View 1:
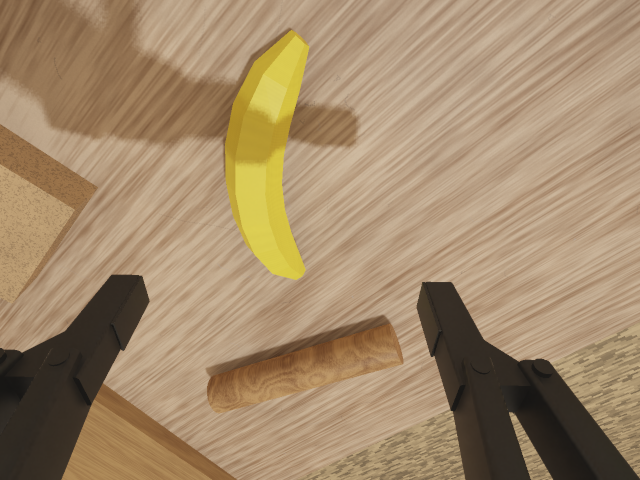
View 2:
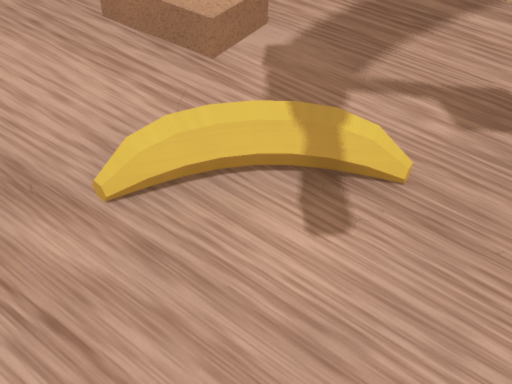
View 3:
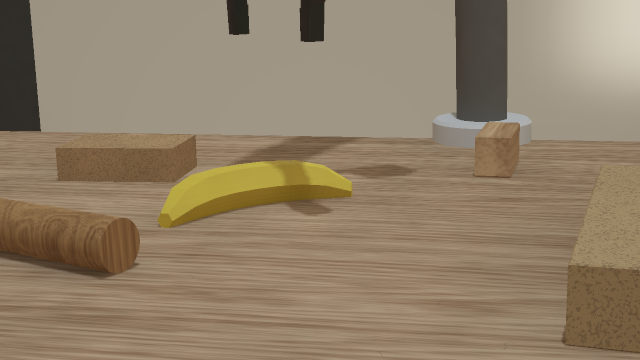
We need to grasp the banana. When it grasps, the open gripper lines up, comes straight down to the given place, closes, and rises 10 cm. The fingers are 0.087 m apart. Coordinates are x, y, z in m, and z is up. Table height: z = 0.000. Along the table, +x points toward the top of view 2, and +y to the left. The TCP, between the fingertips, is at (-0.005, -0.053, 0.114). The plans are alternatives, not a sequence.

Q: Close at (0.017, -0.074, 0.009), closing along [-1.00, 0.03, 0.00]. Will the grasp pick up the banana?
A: Yes.

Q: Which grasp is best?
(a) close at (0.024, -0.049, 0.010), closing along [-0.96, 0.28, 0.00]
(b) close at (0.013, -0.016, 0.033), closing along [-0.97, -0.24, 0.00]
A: (a)

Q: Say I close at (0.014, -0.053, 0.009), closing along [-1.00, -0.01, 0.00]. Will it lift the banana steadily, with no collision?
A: Yes

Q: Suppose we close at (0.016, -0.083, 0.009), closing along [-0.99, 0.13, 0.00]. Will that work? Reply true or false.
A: true

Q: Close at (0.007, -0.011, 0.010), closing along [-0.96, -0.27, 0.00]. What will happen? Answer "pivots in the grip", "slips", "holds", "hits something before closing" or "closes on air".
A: holds

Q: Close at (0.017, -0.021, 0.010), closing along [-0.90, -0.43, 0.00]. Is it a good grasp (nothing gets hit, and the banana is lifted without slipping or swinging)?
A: Yes.
